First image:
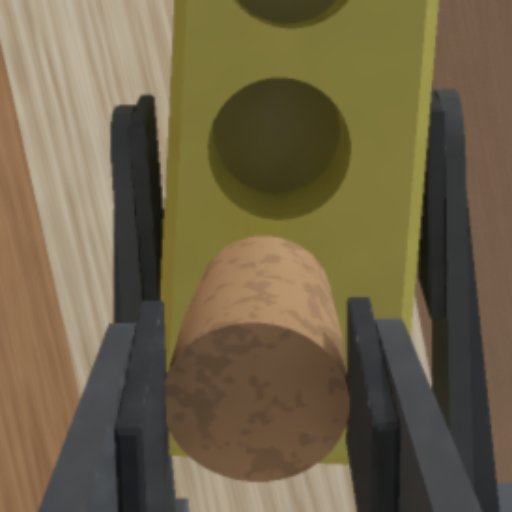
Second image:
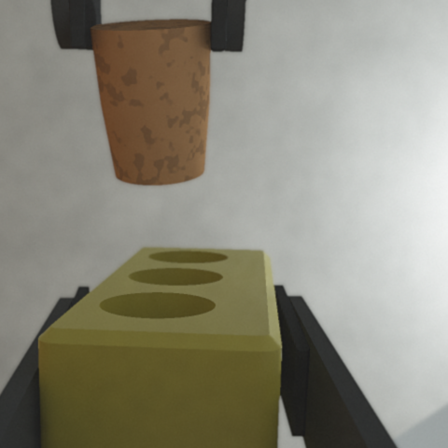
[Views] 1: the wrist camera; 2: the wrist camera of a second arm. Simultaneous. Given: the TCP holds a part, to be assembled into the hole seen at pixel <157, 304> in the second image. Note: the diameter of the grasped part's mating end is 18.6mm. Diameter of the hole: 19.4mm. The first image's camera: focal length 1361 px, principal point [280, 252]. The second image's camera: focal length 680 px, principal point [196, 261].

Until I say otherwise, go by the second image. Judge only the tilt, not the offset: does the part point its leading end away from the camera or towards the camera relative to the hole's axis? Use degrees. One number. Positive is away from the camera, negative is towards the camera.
+14

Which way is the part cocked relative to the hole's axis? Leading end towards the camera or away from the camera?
Away

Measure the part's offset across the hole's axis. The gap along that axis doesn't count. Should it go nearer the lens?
Yes

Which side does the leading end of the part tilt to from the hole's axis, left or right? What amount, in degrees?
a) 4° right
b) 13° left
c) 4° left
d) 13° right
a

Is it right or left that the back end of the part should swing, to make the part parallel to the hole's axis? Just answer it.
Right

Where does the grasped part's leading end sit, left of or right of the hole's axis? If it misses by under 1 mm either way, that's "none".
none

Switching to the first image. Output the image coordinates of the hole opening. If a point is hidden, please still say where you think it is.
[268, 334]

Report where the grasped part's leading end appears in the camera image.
[264, 295]

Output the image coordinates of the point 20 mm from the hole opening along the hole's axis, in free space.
[269, 375]

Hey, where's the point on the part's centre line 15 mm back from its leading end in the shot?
[259, 357]

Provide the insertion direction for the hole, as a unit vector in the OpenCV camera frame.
[-0.02, -0.19, 0.98]

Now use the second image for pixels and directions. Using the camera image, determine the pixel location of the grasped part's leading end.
[159, 172]

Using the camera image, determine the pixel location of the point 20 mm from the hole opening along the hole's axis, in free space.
[158, 183]

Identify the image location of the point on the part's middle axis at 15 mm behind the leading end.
[154, 85]

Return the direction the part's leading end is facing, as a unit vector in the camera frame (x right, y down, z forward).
[0.04, 0.91, 0.41]

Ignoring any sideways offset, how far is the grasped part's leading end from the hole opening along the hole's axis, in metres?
0.0215 m

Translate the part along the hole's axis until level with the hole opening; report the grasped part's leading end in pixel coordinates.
[159, 291]

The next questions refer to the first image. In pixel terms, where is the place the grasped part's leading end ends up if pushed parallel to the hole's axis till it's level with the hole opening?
[263, 260]

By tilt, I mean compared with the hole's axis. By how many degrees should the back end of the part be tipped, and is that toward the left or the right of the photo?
3°, toward the right.

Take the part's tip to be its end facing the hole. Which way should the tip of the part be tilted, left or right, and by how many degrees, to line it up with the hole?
Left, 3 degrees
